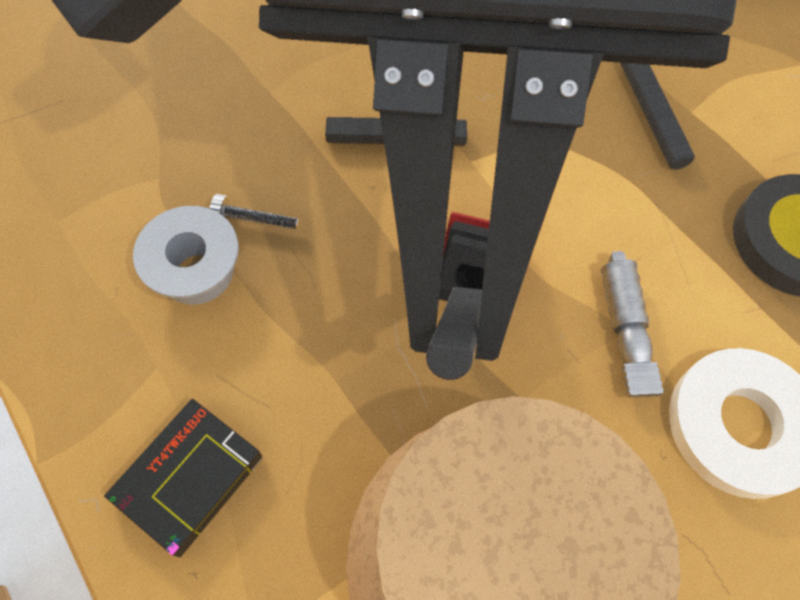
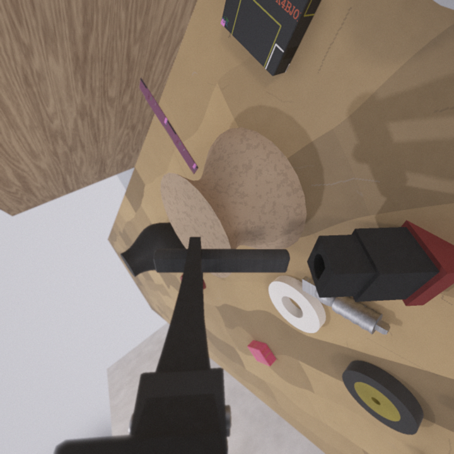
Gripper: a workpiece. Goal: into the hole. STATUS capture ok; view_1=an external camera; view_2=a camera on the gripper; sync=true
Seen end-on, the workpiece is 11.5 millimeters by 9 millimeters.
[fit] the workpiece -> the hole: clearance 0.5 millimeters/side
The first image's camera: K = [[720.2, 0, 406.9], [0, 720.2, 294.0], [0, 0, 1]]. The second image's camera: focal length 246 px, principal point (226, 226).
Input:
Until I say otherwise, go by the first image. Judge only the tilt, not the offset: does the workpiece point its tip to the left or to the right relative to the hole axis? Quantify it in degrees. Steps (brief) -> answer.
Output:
Tip at (468, 297)
50 mm back along its center line: (453, 343)
If it were straight, that would be at (458, 337)
The difference has a component of 4.4 px to the left
At about 3.84 px/mm, that's 4.4 / 3.84 = 1.1 mm
Its rear end leans asin(1.1 / 50) = 1° that way, so its tip points to the right
Final answer: 1 deg right

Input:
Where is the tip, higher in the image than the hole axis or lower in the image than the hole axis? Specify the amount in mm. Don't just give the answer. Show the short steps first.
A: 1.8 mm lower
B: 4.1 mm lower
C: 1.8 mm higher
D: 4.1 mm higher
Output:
Tip at (468, 297), hole at (473, 277)
Gap along the axis ≈ 14.1 mm
Pushed straight in, it lands at (470, 289)
Its miss has a component of 11.6 px toward the bottom of the picture
Scale that way ≈ 2.84 px/mm
Offset = 11.6 / 2.84 = 4.1 mm
Final answer: B

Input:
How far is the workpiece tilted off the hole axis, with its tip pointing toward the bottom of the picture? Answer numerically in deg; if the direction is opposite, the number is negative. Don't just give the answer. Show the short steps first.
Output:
Tip at (468, 297)
50 mm back along its center line: (453, 343)
If it were straight, that would be at (458, 337)
The difference has a component of 6.2 px toward the bottom of the picture
At about 3.7 px/mm, that's 6.2 / 3.7 = 1.7 mm
Its rear end leans asin(1.7 / 50) = 2° that way, so its tip points toward the top of the picture
Final answer: -2

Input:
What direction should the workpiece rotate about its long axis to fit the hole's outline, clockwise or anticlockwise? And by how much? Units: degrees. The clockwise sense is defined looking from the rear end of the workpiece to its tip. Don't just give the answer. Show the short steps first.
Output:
Across its tip, its midline runs from (453, 295) to (483, 299)
Matched to the hole, that would run from (453, 293) to (483, 301)
So it's rolled about 8° anticlockwise
Final answer: 8 deg clockwise
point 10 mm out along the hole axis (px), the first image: (471, 282)
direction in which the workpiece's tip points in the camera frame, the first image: [0.16, -0.23, 0.96]
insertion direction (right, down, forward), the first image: [0.13, -0.20, 0.97]
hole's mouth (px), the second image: (318, 267)
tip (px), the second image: (287, 261)
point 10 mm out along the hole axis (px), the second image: (297, 267)
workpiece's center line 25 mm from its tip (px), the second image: (235, 260)
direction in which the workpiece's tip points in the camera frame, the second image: [1.00, 0.01, 0.05]
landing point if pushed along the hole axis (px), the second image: (315, 259)
